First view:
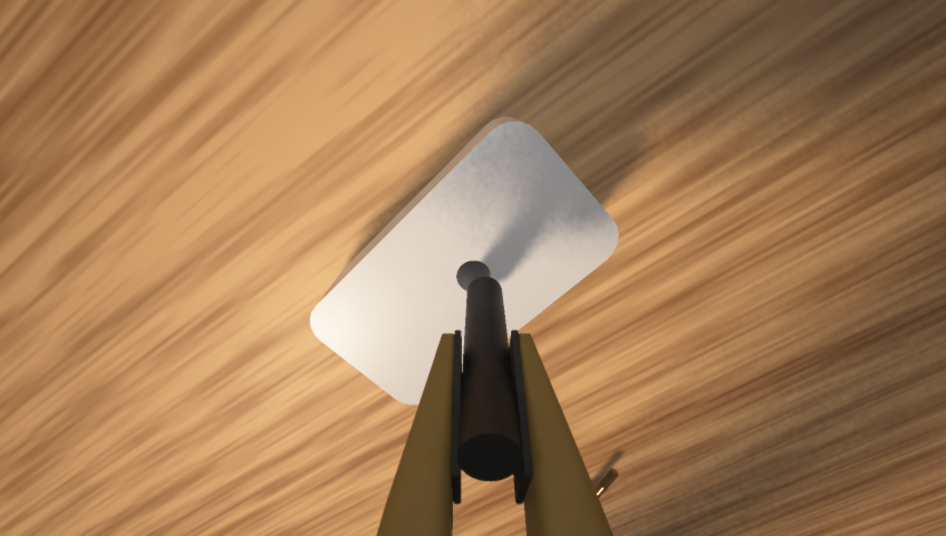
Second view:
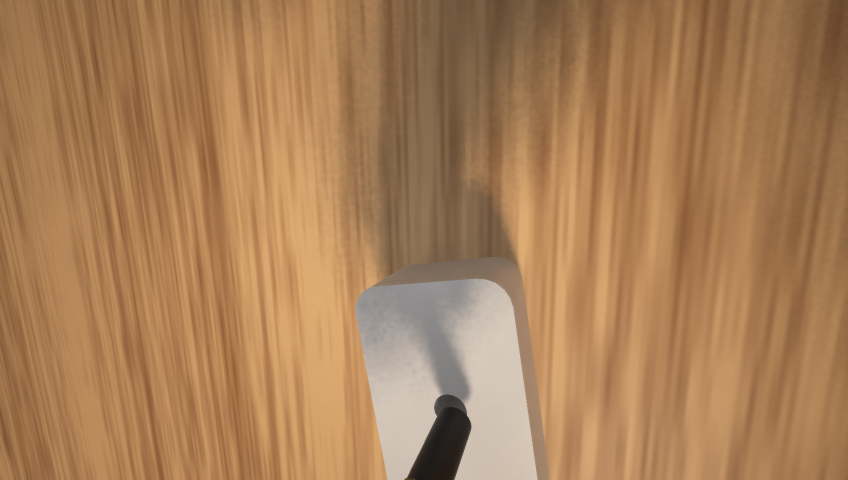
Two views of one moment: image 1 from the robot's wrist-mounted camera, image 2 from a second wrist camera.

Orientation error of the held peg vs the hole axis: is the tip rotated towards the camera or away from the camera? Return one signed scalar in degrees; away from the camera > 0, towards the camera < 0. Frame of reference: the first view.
0

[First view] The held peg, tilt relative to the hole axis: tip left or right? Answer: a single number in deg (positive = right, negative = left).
1

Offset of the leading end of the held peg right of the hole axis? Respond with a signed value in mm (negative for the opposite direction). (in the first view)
3.1

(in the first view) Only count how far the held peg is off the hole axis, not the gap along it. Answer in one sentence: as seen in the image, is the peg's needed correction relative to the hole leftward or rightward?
Its needed correction is leftward.

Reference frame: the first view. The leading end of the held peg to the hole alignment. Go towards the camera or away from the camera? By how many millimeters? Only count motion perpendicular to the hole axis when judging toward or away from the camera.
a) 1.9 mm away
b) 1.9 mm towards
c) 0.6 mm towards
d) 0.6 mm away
b

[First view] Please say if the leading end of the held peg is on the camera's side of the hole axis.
No
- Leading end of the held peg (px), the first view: (484, 292)
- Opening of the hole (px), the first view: (473, 276)
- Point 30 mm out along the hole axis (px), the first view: (474, 324)
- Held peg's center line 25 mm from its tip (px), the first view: (485, 337)
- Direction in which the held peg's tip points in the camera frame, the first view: [0.03, -0.39, 0.92]
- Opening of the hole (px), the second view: (450, 410)
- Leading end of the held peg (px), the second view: (453, 423)
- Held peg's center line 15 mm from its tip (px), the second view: (439, 459)
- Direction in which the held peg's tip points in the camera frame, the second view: [0.35, -0.18, 0.92]
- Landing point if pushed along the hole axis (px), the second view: (460, 407)
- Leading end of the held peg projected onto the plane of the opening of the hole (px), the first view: (483, 281)
